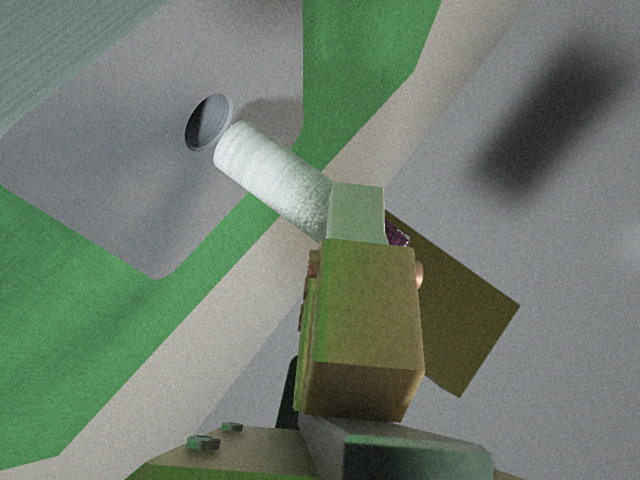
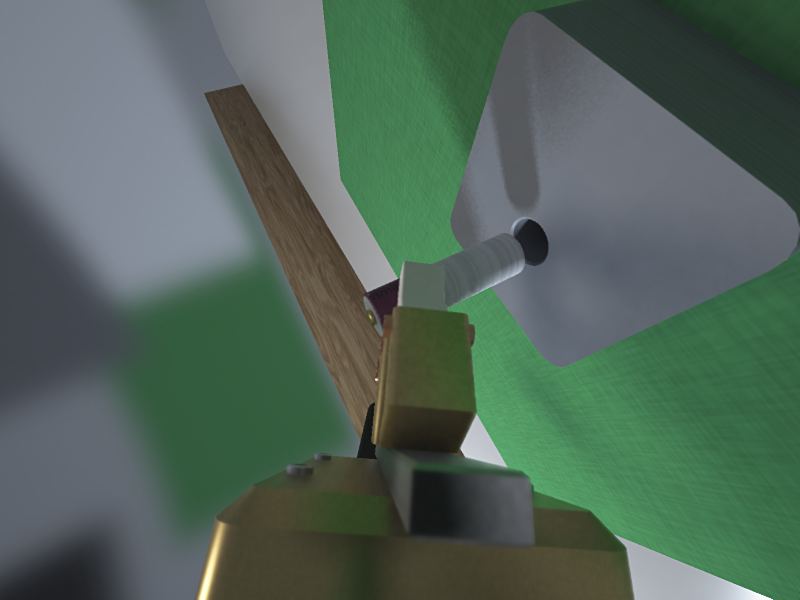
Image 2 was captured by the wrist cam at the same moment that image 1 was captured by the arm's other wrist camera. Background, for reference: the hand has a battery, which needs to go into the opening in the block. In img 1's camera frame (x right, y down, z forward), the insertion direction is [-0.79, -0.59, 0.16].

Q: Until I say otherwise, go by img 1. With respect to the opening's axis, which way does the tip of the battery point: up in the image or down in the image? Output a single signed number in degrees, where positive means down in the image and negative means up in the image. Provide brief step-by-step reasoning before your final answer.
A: Tip at [232, 144]
20 mm back along its center line: [294, 189]
If it were straight, that would be at [294, 189]
The difference has a component of 0.0 px down in the image
At about 4.07 px/mm, that's 0.0 / 4.07 = 0.0 mm
Its tail end leans asin(0.0 / 20) = 0° that way
=> 0
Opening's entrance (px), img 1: [209, 123]
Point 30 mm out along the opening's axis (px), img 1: [300, 189]
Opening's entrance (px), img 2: [528, 242]
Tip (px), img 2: [509, 253]
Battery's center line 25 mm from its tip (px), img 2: [445, 283]
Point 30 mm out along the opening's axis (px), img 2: [454, 276]
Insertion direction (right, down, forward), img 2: [0.88, -0.41, 0.25]
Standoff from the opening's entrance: 8.7 mm
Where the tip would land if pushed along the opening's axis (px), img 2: [529, 244]
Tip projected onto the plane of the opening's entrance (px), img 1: [207, 125]
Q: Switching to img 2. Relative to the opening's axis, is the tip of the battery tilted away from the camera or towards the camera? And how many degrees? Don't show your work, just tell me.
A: 0°
